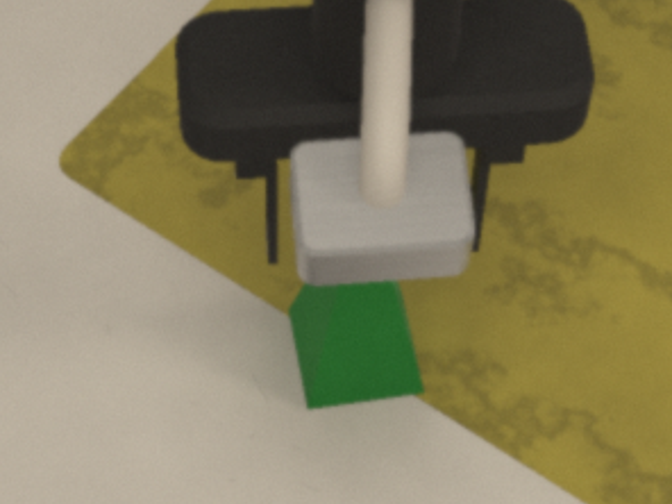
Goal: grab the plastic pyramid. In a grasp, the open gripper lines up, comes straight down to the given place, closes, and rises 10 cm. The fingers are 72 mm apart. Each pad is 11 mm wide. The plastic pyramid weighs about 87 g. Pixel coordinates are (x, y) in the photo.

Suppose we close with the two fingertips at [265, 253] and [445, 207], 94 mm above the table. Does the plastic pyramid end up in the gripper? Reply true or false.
true
